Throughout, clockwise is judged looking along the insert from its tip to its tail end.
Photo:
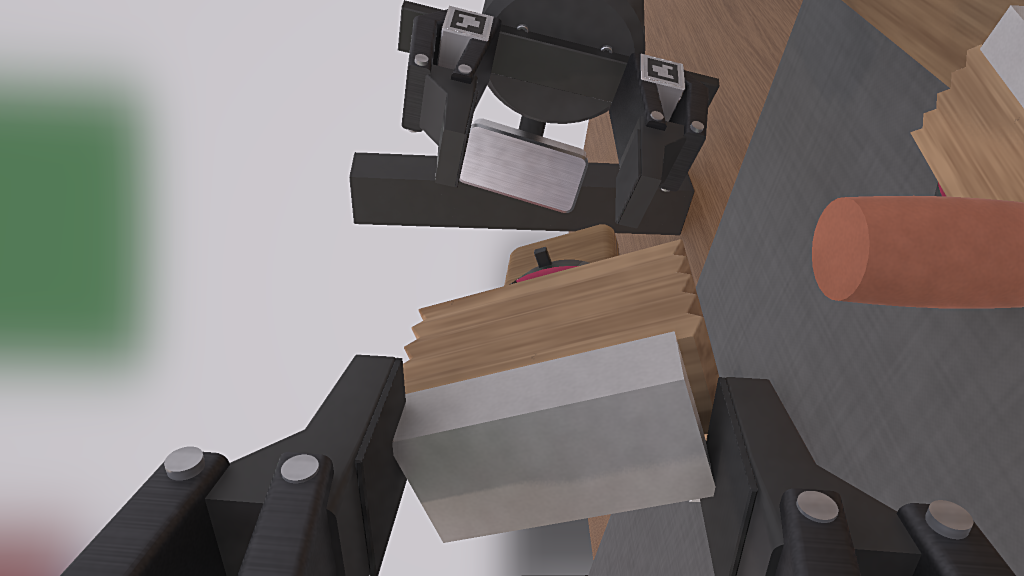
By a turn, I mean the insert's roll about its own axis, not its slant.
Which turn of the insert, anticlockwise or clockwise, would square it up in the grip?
anticlockwise

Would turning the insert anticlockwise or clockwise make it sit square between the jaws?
anticlockwise
